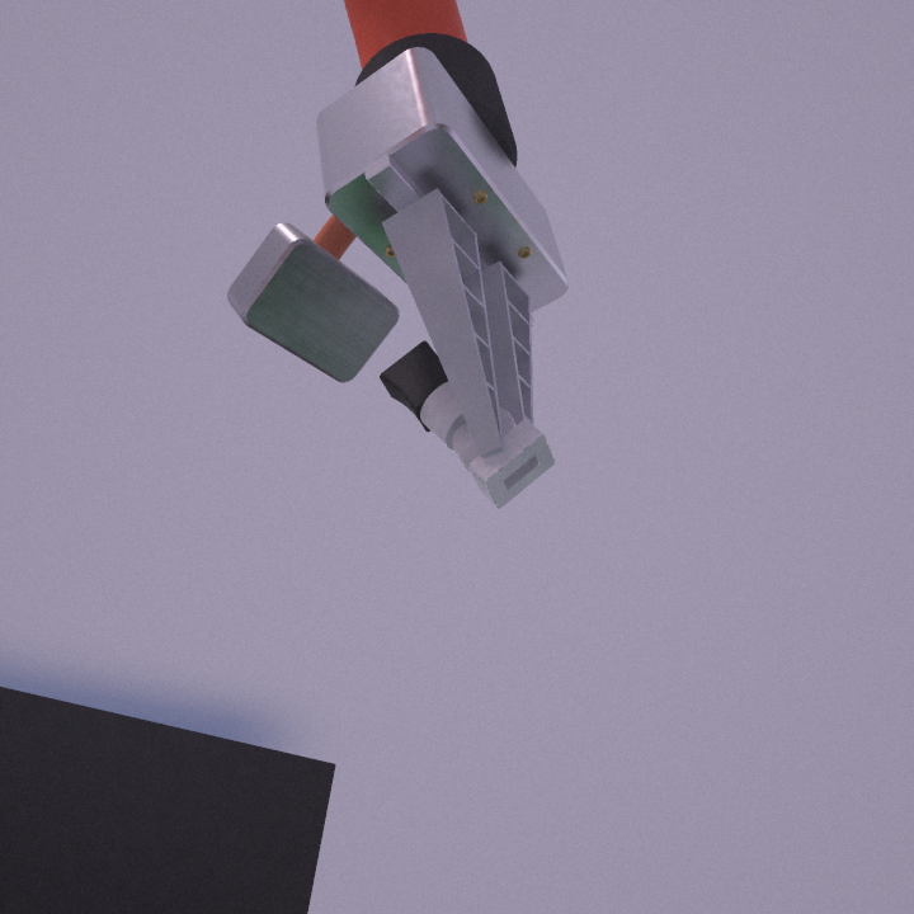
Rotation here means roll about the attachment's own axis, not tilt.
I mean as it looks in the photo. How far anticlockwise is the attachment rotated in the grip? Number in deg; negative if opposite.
-16
